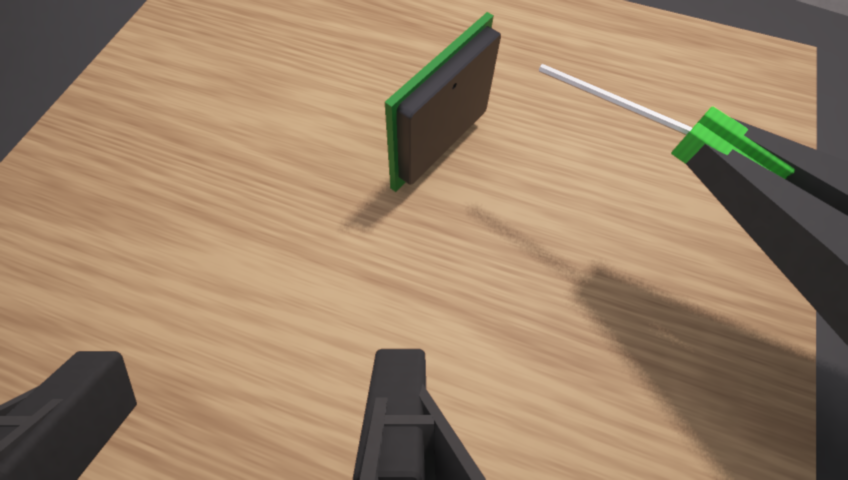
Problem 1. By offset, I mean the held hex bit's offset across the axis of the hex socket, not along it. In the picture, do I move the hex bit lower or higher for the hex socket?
Move it lower in the picture.
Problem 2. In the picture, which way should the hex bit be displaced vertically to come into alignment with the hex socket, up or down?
Down
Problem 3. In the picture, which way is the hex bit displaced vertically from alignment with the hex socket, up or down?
Up
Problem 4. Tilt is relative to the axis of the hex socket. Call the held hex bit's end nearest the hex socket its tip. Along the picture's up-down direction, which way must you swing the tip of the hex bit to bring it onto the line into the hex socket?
Upward
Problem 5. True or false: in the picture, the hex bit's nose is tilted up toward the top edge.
False
